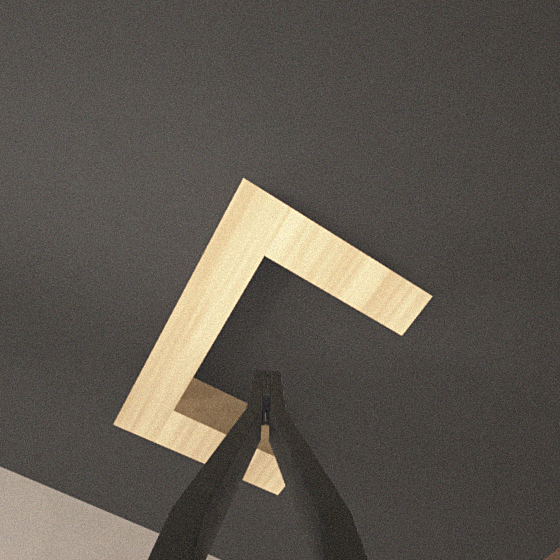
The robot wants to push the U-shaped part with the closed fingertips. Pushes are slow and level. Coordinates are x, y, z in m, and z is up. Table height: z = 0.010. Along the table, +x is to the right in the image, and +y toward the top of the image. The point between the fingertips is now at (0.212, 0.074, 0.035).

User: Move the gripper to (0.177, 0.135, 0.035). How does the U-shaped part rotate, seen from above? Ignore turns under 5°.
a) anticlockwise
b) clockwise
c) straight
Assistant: c

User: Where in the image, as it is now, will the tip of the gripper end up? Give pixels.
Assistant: (197, 283)

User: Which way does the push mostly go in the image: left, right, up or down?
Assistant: up
